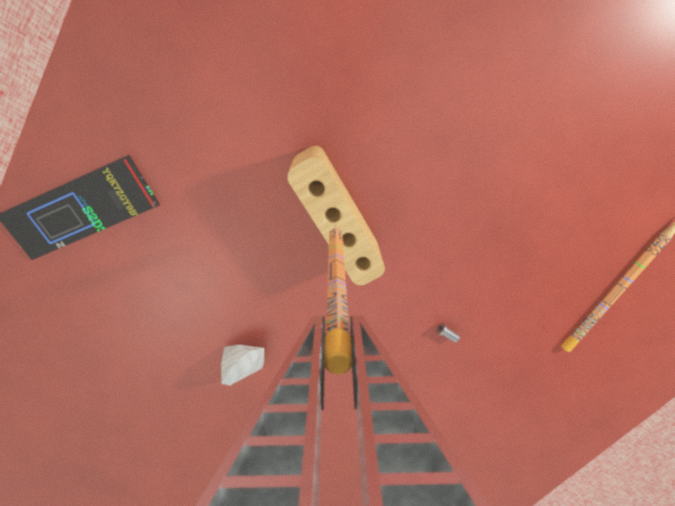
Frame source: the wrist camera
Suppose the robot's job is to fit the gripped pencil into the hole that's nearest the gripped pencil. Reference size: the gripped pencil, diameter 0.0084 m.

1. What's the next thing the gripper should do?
Tilt the gripped pencil's rear end 3° away from the camera, pivoting on its leading end. Move the gripped pencil 1 mm left and 1 mm towards the camera. Then slide it straight in.
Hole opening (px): (332, 215)
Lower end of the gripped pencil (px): (335, 225)
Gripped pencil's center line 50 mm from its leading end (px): (336, 254)
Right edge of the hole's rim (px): (340, 215)
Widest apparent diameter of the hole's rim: 16 px
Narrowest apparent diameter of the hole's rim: 15 px
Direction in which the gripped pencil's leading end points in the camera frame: [-0.01, -0.35, 0.94]
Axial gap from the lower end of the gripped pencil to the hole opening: 16 mm
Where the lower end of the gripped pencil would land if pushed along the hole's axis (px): (334, 216)
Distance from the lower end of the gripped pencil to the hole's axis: 2 mm
